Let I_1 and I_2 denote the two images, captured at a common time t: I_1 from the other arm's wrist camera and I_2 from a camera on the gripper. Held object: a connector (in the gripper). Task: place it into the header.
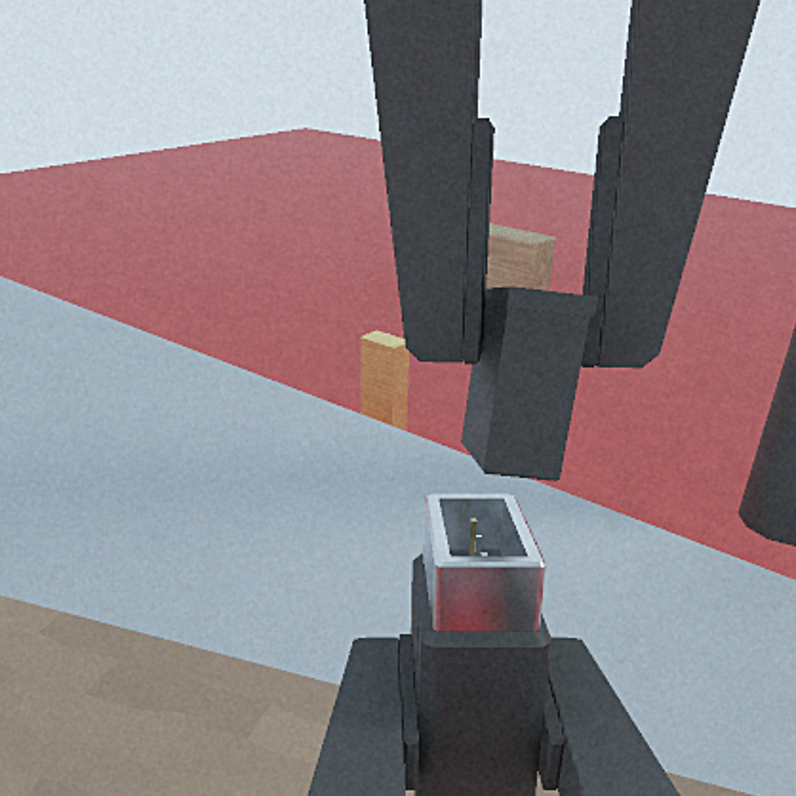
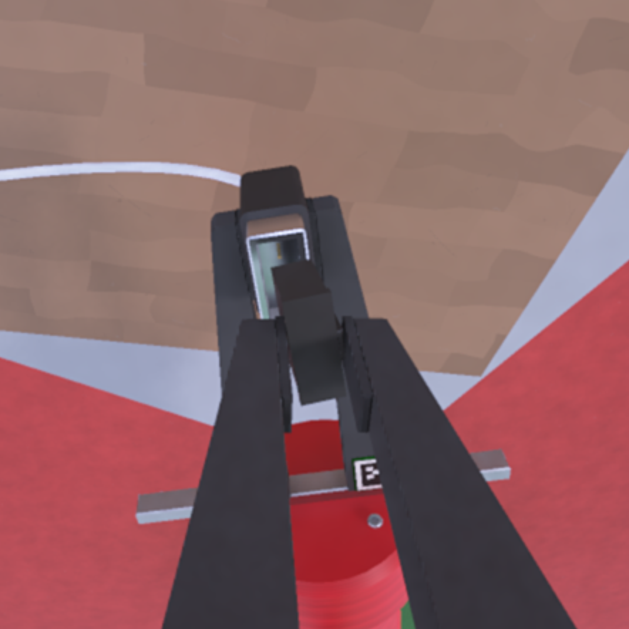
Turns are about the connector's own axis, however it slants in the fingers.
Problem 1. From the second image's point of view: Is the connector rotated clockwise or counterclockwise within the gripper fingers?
counterclockwise
